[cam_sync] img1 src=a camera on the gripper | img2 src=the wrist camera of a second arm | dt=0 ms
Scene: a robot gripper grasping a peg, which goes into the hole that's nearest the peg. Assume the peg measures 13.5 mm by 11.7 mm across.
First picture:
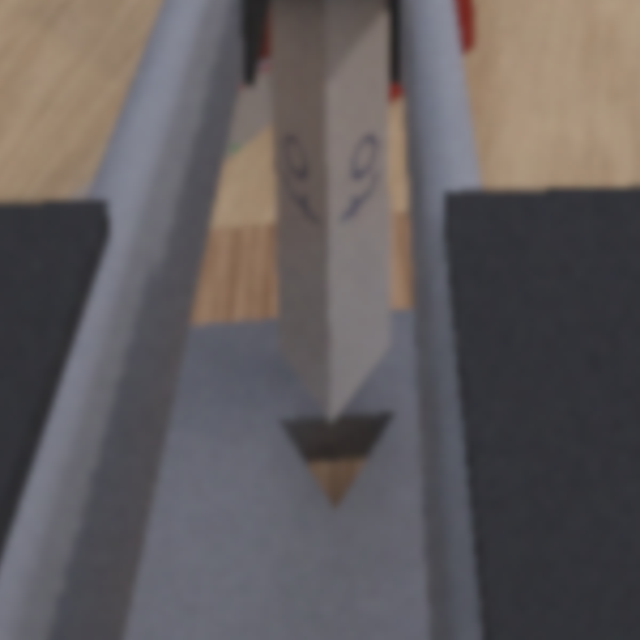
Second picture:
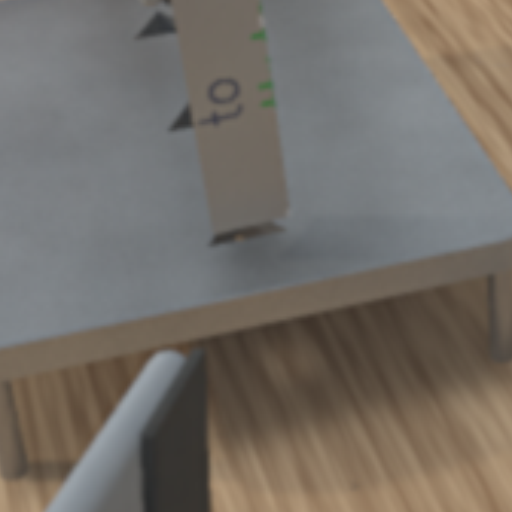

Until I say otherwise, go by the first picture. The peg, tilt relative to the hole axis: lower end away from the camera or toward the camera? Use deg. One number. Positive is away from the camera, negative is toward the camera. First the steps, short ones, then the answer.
If it were straight, the peg would be seen about 45° from end-on
It's seen about 50° from end-on
Its back end leans 50 - 45 = 5° away from the camera, so its lower end points toward the camera
Answer: -5

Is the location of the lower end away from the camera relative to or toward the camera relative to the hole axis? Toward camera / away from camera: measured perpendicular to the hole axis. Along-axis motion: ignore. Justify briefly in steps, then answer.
The first picture: lower end at (333, 371), hole at (336, 445)
The second picture: lower end at (247, 212), hole at (243, 226)
Let g be the gap along the axis, d the offset away from the first picture's camera, and s the offset to the right in the first picture
s ≈ 0.2 mm
In the first picture it looks 7.4 mm out along the axis: 0.67 g + 0.74 d = 7.4
In the second picture it looks 2.4 mm out along the axis: 0.84 g - 0.53 d - 0.13 s = 2.4
Solving: g = 5.9 mm, d = 4.7 mm
Answer: away

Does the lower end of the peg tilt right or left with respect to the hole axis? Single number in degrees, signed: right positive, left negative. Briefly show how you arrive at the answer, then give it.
Lower end at (333, 371)
30 mm back along its center line: (330, 138)
If it were straight, that would be at (315, 155)
The difference has a component of 16.1 px right
At about 8.99 px/mm, that's 16.1 / 8.99 = 1.8 mm
Its back end leans asin(1.8 / 30) = 3° that way, so its lower end points left
Answer: -3
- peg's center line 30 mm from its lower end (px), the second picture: (224, 68)
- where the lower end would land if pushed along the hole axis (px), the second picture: (250, 240)
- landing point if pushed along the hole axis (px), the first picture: (336, 411)

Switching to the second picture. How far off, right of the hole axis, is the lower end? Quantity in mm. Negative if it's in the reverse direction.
0.9

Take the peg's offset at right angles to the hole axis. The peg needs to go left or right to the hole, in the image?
Left
